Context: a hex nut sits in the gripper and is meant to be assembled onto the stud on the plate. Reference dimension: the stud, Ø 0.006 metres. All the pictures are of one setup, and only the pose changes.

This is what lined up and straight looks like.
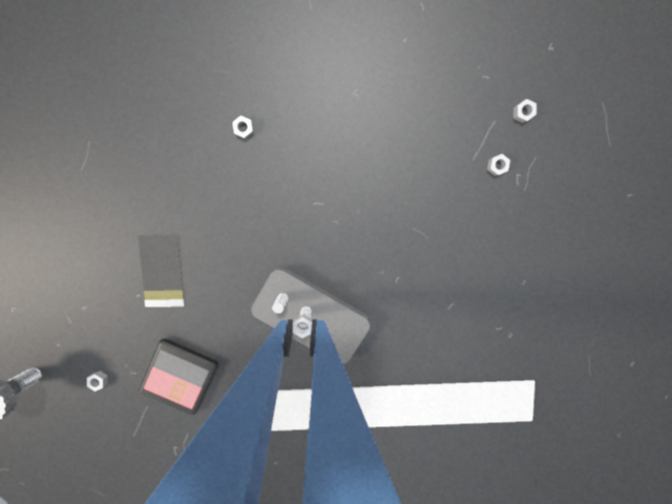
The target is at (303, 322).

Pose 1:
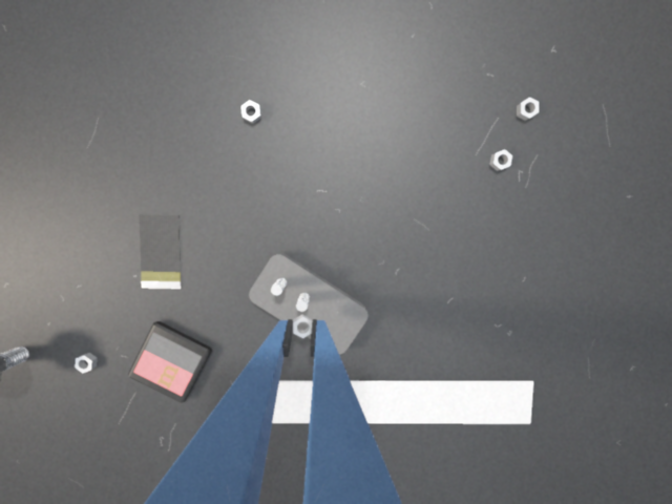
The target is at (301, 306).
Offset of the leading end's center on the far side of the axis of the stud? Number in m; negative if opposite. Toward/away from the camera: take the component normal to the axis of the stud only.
0.009
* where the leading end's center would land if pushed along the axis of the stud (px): (302, 324)
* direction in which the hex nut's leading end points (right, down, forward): [-0.17, -0.10, 0.98]
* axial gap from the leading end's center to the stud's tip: 0.001 m

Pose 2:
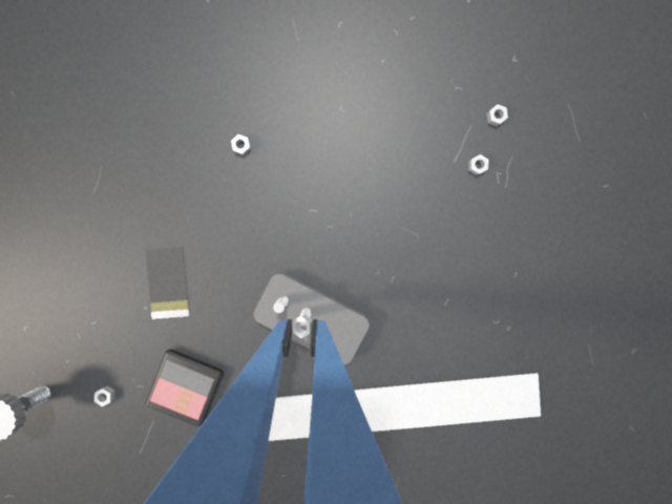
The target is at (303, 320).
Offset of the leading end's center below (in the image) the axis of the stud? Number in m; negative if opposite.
0.000
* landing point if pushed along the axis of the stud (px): (306, 320)
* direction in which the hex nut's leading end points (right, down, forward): [0.33, -0.08, 0.94]
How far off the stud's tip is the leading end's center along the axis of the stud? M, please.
Hard to tell when looking along the axis: roughly 0.000 to 0.020 m. A side view would help.

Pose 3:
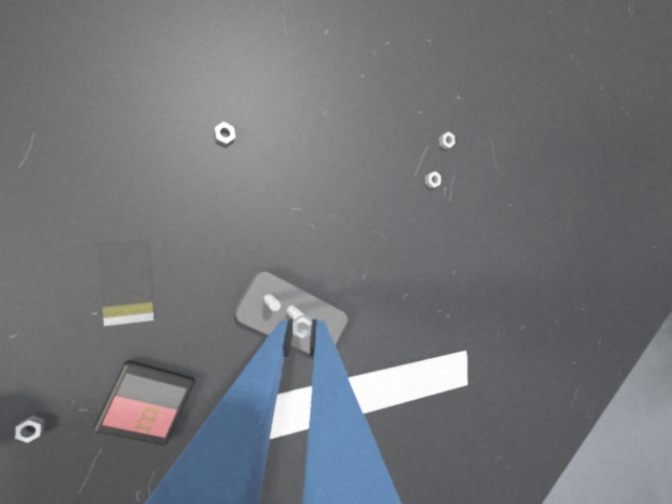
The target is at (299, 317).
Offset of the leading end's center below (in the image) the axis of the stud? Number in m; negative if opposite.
0.001
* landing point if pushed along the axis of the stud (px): (297, 319)
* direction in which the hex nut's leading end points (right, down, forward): [0.00, -0.16, 0.99]
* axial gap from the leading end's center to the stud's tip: 0.011 m

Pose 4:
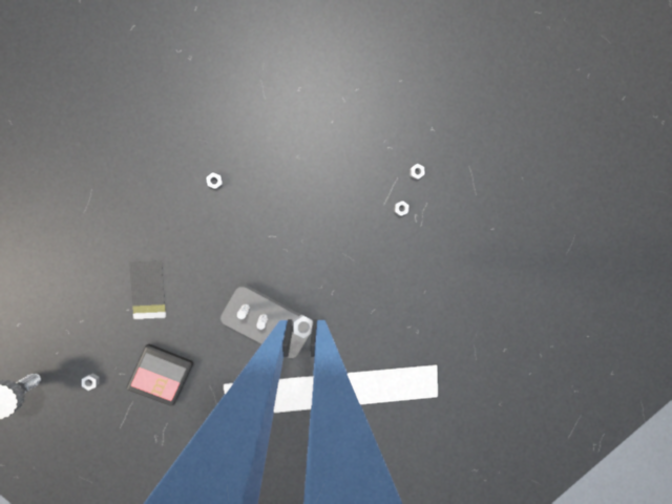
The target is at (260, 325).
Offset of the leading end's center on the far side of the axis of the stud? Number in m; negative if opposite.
-0.025
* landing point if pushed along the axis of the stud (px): (300, 297)
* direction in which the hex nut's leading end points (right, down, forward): [-0.27, 0.00, 0.96]
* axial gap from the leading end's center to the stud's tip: 0.066 m
